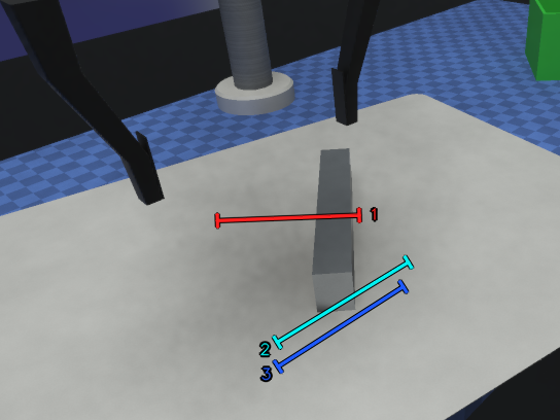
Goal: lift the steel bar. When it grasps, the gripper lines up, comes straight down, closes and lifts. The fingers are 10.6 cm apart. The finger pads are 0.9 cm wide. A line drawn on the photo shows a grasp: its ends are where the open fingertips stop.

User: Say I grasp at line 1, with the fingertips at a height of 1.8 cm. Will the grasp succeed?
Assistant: Yes
